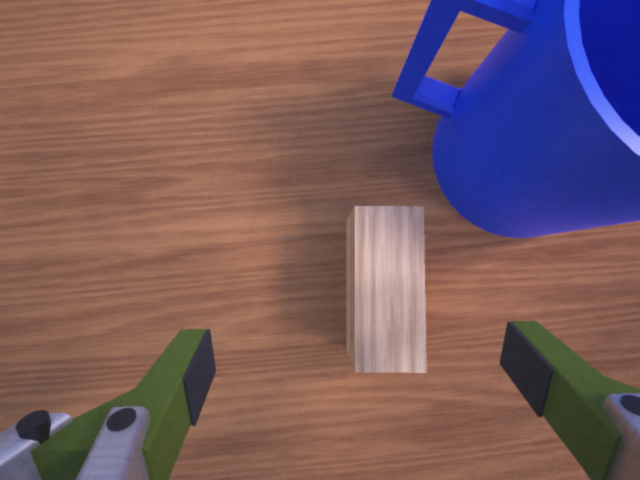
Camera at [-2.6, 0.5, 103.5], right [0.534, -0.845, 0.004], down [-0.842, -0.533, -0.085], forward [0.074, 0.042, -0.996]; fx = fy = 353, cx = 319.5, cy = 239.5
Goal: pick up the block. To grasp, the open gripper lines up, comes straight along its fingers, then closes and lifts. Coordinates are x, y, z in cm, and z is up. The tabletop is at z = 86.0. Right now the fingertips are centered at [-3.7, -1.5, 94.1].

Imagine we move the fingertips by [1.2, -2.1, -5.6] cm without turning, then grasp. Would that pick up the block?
Yes.

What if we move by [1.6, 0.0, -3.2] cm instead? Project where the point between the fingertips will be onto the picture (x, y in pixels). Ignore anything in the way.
[371, 288]

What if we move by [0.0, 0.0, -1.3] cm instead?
[353, 337]

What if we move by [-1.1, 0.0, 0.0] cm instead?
[336, 383]

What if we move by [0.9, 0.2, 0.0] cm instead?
[369, 314]

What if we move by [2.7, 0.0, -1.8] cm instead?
[396, 262]

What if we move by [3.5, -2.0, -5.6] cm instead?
[427, 273]
